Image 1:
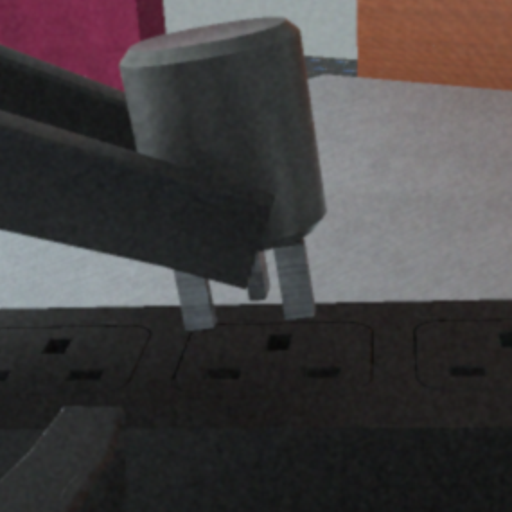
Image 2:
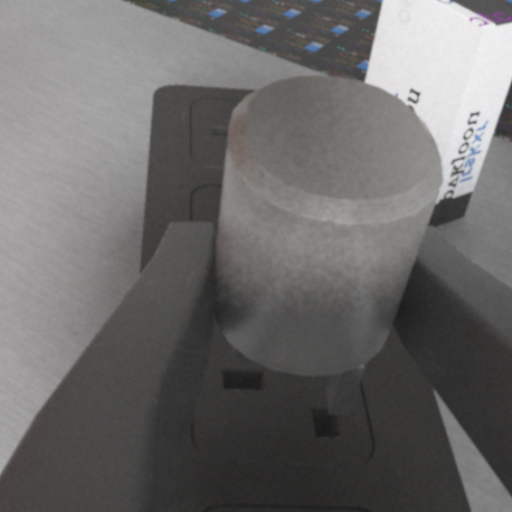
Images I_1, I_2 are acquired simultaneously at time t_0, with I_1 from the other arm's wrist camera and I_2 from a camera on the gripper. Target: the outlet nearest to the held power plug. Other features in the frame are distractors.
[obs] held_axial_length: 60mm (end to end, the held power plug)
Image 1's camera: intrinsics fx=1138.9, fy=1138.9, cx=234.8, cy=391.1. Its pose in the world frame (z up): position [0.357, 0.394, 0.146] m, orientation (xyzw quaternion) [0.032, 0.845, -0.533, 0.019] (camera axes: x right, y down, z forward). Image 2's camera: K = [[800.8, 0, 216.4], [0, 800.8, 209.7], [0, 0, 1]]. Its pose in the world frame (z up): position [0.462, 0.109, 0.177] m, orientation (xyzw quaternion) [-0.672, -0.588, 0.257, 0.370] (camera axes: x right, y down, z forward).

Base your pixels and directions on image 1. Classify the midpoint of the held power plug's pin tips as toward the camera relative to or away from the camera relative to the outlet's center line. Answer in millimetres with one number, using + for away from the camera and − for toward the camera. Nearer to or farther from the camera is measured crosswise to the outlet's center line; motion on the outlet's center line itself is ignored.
0

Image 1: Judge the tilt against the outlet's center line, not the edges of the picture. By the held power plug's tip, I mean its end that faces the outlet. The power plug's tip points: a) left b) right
b

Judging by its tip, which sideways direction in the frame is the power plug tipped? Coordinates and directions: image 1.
Right

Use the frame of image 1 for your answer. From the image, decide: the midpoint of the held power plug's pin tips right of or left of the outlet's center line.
left

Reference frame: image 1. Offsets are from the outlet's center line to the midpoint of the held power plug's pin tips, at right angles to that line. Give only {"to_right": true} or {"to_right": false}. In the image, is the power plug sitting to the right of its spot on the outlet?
{"to_right": false}

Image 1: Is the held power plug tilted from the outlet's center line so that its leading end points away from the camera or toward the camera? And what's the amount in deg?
toward, 2°

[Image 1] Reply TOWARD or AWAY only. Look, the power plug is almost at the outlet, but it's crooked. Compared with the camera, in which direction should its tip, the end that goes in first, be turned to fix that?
AWAY
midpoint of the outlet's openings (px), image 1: (275, 355)
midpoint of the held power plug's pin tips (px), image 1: (256, 306)
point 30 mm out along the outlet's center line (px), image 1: (269, 229)
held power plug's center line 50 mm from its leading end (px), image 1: (216, 82)
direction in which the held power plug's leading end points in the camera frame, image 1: [0.17, 0.90, 0.40]
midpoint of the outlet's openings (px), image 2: (277, 380)
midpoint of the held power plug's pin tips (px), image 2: (287, 356)
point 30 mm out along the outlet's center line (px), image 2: (296, 281)
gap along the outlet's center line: 12 mm
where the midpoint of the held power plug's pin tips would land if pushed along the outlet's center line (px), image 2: (279, 393)
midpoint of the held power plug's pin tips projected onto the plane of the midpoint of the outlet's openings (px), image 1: (259, 355)

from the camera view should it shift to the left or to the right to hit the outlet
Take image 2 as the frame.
to the left

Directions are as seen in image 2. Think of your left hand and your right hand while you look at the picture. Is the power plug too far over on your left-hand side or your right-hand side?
It's too far over on the right-hand side.
